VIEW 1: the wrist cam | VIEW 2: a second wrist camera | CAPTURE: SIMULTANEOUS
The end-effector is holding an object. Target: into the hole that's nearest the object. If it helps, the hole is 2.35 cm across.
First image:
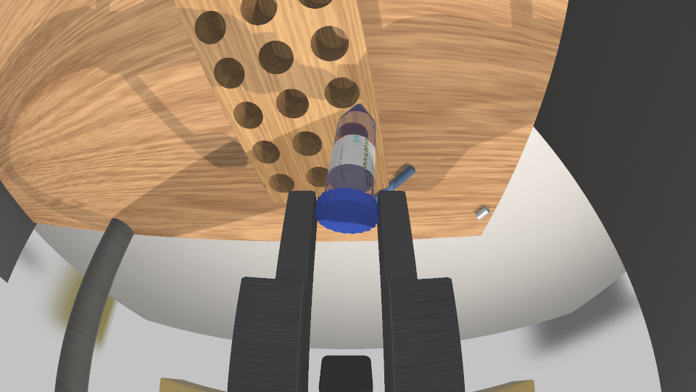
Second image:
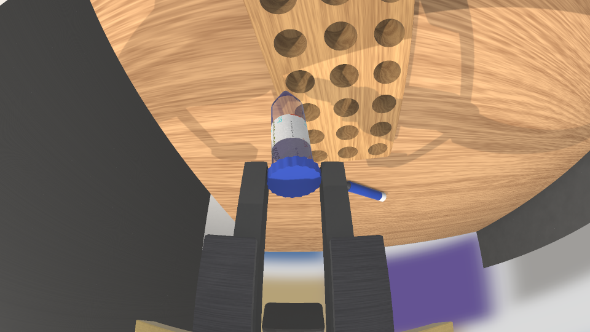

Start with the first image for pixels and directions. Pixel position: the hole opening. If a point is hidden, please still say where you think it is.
(342, 93)
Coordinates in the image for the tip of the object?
(359, 107)
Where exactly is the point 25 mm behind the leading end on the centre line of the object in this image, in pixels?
(356, 132)
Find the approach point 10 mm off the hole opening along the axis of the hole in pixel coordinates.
(341, 99)
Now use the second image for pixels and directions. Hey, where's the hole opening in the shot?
(300, 82)
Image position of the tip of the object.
(285, 93)
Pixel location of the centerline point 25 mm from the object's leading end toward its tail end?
(287, 114)
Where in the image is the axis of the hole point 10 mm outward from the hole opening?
(300, 89)
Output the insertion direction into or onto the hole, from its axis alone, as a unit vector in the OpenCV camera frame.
[0.00, -0.85, 0.53]
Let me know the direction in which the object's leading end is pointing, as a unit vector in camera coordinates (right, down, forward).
[-0.09, -0.77, 0.63]
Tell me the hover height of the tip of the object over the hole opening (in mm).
17.2
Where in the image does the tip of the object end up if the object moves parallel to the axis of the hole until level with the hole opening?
(286, 80)
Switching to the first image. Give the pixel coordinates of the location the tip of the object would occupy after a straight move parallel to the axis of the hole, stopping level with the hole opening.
(358, 95)
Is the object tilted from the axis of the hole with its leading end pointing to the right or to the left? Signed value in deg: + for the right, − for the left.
5.0
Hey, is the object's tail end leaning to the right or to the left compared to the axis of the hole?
Left
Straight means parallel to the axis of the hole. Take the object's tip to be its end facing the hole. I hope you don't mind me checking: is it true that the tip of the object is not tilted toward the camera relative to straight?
No
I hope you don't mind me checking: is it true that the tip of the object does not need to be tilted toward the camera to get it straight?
Yes
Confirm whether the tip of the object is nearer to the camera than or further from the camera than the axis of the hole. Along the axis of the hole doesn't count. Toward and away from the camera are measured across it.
Further
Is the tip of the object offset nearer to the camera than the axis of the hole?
No
